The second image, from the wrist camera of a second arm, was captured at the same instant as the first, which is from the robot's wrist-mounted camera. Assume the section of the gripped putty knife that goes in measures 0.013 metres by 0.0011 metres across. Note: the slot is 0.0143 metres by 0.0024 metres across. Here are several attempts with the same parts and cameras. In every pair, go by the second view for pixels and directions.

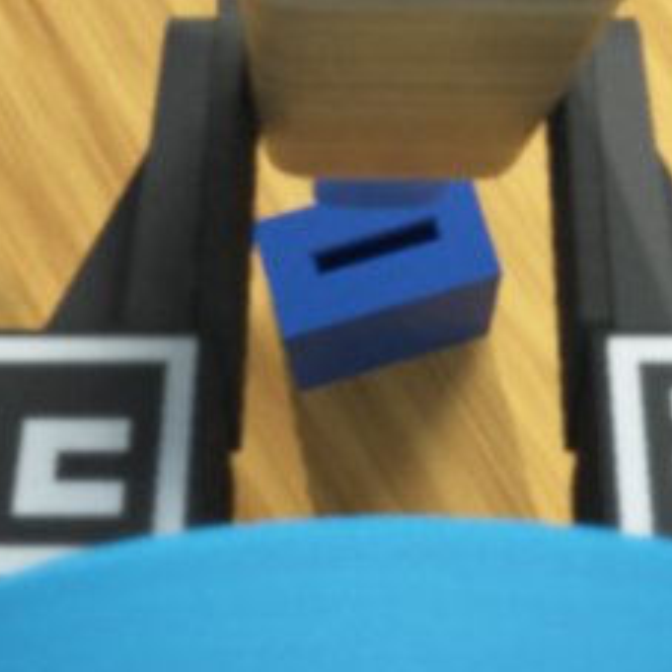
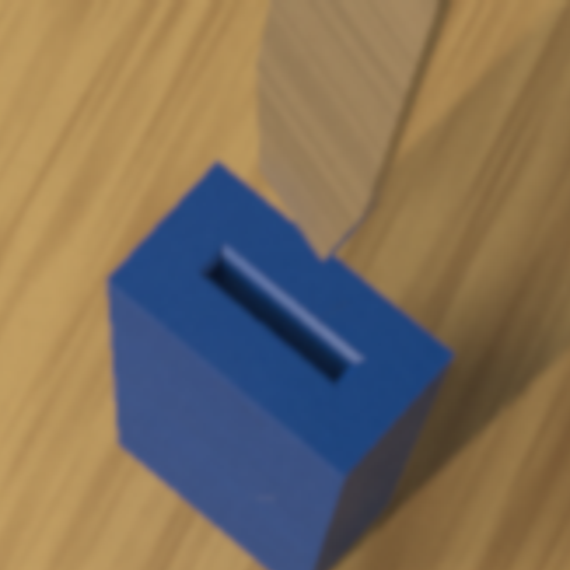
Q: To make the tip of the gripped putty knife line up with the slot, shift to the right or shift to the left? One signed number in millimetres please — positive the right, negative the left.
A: +0.3

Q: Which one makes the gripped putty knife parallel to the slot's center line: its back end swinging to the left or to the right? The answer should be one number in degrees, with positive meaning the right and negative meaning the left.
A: -4

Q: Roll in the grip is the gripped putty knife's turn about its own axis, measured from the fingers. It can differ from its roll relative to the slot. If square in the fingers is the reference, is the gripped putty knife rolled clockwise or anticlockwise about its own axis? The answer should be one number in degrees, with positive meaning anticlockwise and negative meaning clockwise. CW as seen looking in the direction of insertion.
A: 0

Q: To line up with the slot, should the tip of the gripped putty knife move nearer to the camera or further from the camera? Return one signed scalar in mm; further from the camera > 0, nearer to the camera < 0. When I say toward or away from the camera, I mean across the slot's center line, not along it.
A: +0.4

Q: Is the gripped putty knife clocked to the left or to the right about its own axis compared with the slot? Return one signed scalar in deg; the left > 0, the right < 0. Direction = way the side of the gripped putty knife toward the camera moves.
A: +17

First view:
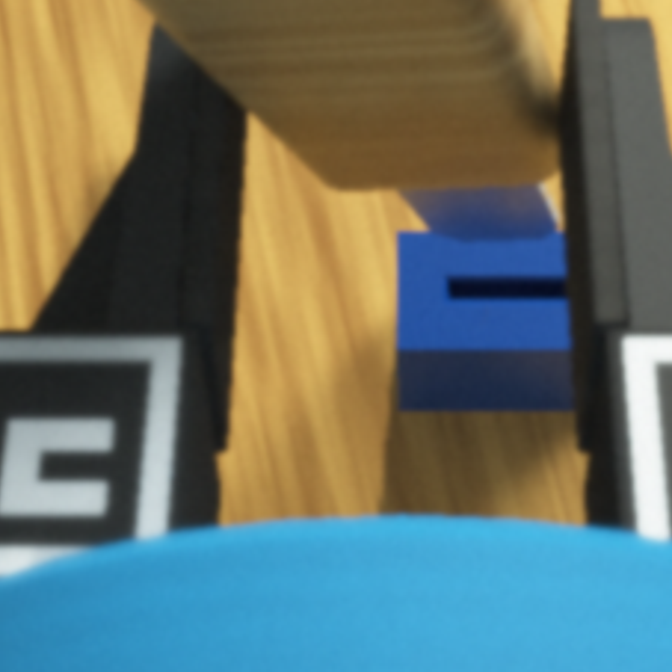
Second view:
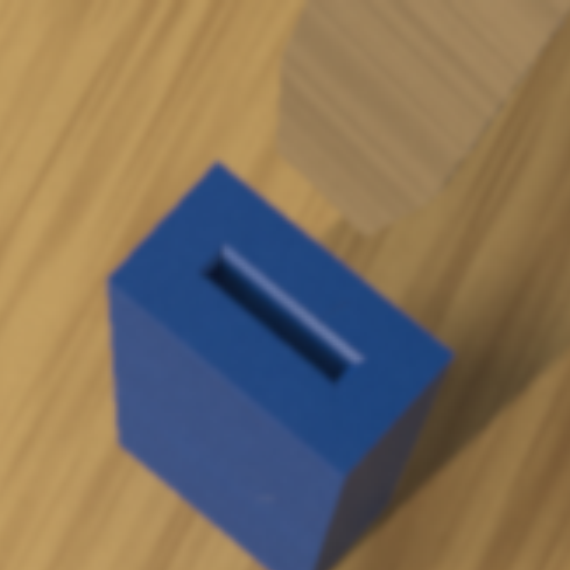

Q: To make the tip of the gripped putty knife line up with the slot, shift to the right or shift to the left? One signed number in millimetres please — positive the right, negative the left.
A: -1.4

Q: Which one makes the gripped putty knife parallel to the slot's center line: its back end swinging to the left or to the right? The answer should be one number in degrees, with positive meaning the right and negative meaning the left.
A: -11

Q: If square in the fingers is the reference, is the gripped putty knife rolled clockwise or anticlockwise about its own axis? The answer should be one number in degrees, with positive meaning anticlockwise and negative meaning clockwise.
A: +1

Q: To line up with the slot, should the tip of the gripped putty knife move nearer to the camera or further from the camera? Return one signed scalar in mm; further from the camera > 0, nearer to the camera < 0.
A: +1.0

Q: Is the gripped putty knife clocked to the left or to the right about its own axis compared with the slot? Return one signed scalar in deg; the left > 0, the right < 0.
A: 0

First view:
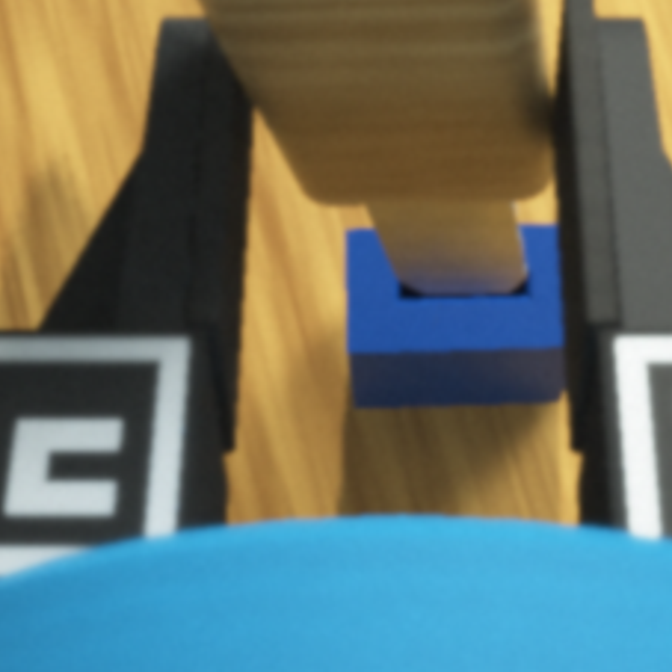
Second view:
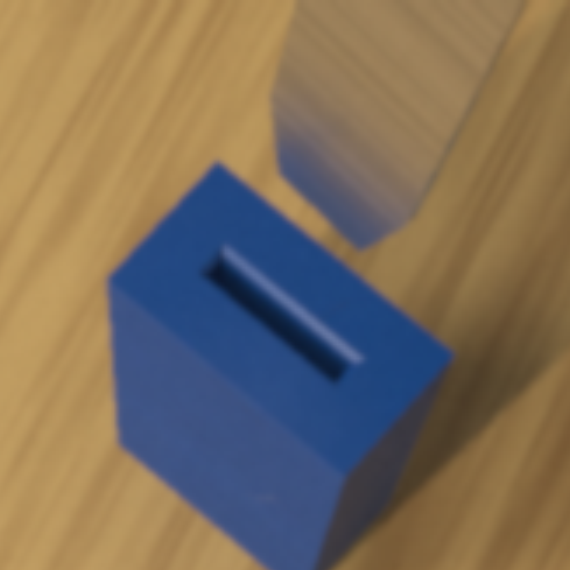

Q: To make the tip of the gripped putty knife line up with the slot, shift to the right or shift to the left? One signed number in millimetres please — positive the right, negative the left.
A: -1.6

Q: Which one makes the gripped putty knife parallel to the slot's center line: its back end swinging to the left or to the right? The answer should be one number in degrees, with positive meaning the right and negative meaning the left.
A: -5

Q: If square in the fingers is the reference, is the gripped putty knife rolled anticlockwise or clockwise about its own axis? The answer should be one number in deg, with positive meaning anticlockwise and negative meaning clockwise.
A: 0

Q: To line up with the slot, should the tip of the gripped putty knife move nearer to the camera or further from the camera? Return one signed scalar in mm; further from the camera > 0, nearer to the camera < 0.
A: -2.8

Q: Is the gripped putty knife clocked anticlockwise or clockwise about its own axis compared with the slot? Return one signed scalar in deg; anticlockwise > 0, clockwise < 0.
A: -2

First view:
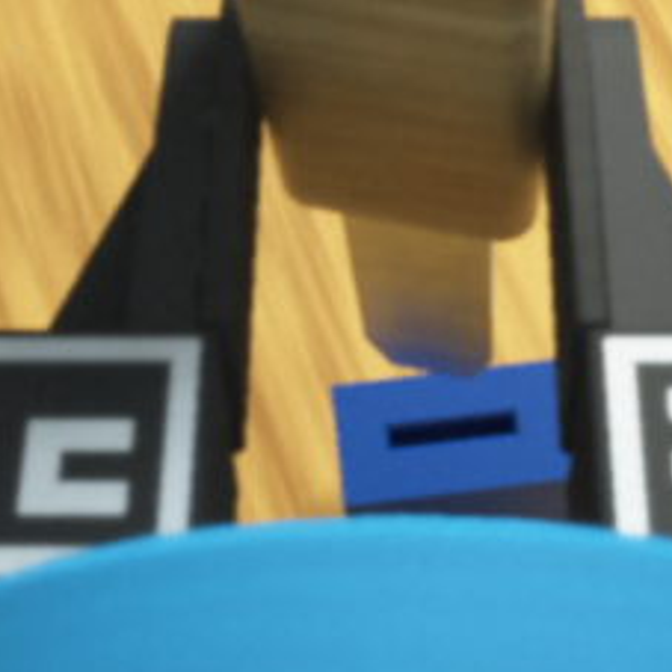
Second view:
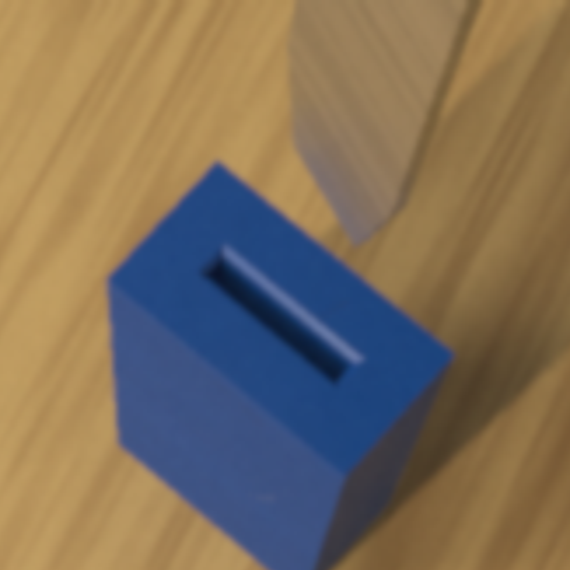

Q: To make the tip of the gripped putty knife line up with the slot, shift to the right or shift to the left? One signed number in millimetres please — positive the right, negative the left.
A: -1.8

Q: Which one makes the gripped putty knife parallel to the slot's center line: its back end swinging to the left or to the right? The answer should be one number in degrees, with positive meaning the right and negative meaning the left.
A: -2

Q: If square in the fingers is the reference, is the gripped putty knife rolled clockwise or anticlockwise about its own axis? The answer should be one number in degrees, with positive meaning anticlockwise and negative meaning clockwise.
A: -12

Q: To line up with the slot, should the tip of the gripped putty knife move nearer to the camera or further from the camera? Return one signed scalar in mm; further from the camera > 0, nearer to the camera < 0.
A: +1.2

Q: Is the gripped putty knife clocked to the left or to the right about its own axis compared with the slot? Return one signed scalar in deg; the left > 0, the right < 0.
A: +19

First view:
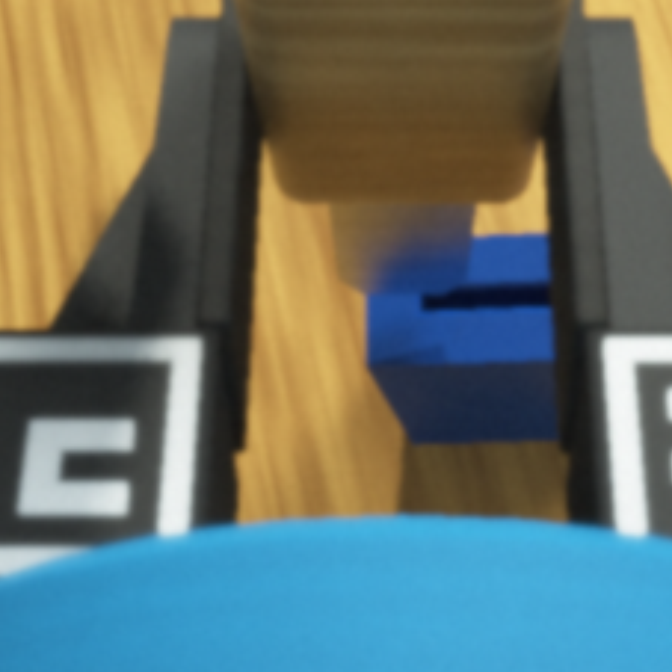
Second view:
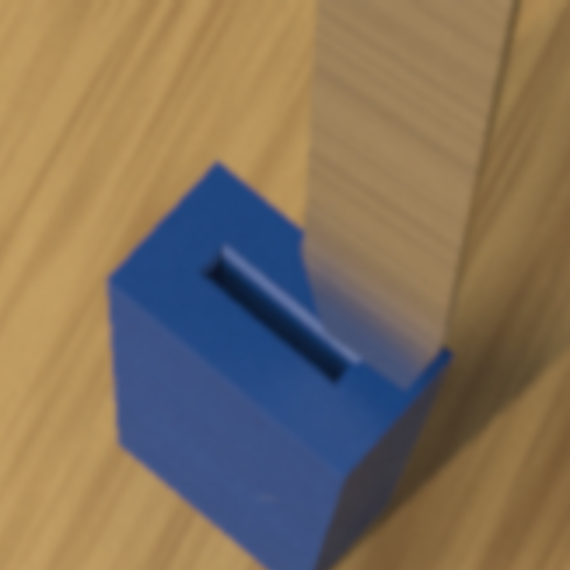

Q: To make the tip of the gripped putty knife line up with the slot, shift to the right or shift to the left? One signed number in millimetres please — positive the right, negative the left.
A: -7.6

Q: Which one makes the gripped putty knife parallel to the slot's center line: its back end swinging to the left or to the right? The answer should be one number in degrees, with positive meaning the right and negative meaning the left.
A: +5

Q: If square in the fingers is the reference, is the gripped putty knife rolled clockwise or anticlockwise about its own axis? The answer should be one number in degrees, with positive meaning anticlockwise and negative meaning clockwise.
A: 0

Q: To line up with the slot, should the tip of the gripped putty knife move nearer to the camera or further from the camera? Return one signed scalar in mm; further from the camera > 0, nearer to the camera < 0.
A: +3.7

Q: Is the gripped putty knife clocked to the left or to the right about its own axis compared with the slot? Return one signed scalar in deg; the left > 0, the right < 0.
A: 0
